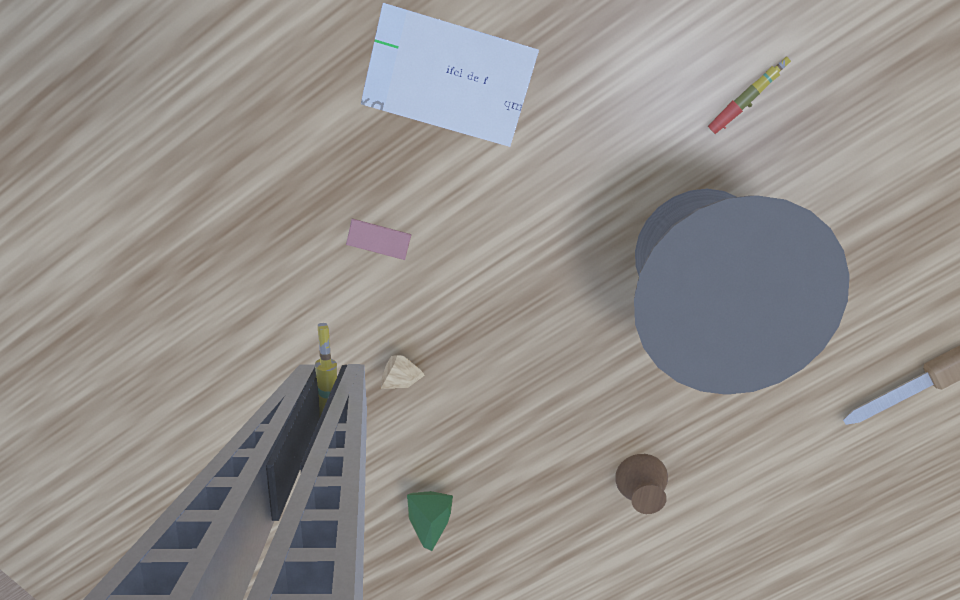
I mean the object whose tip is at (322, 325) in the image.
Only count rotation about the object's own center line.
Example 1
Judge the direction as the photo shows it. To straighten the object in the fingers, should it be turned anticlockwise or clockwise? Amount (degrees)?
clockwise, 19 degrees
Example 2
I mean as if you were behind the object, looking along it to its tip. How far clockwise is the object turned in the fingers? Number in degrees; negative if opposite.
+19
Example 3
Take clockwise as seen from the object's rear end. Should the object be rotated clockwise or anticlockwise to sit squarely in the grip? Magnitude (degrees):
anticlockwise, 19 degrees
